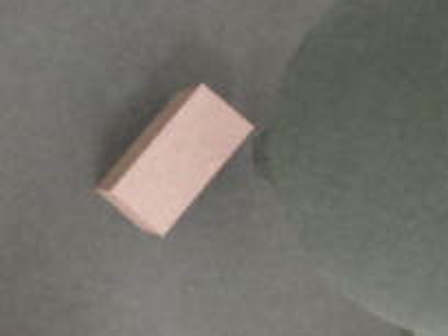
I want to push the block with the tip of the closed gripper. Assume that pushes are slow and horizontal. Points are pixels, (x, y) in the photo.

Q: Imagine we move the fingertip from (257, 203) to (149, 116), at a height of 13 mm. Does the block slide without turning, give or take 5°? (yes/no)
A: no
